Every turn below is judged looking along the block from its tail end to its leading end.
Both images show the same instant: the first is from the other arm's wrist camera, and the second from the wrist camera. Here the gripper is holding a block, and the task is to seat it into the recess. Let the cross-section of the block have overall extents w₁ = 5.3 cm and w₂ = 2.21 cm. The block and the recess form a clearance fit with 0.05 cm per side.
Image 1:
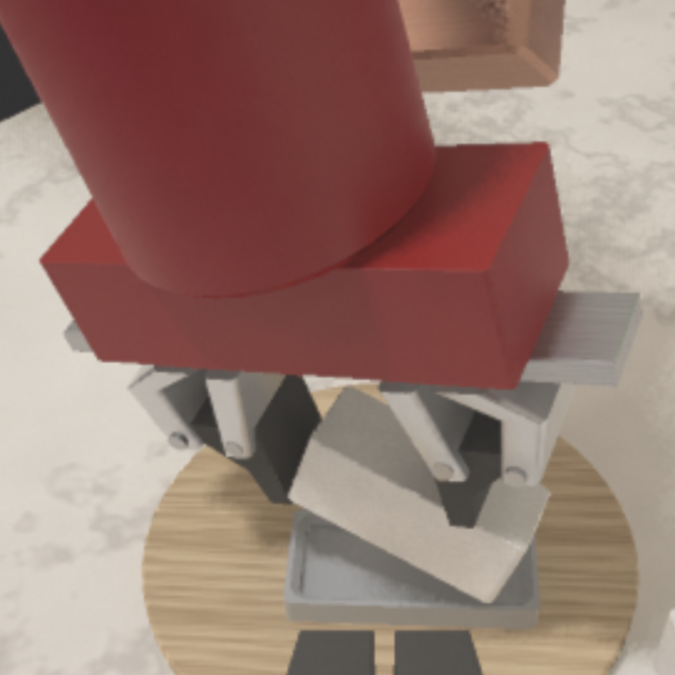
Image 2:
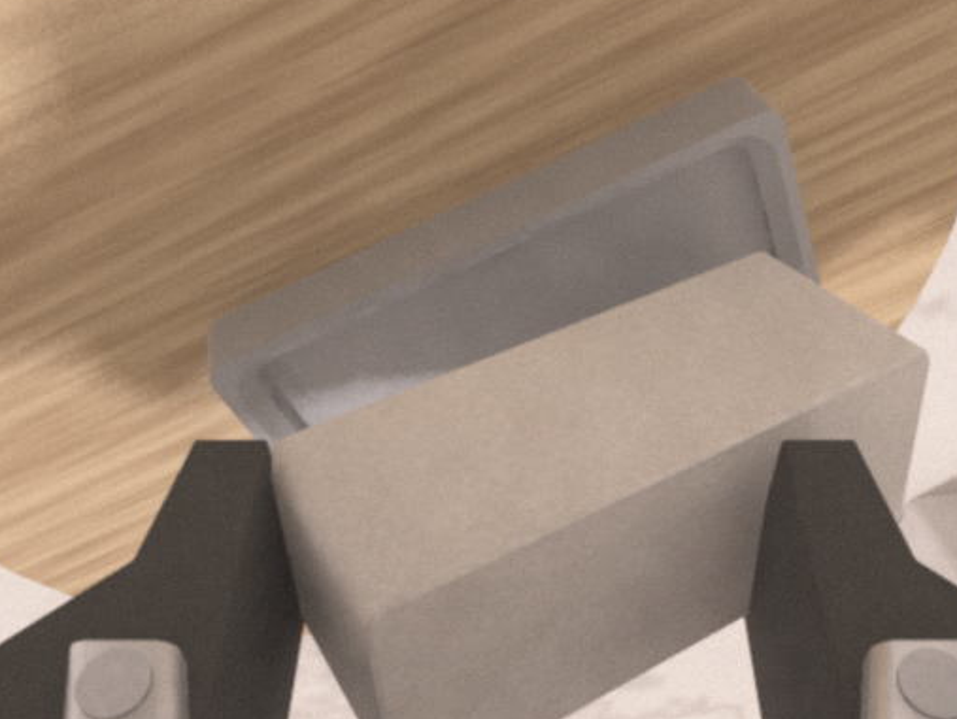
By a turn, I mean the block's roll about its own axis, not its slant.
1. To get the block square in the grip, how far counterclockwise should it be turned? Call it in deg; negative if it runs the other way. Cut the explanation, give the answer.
-4
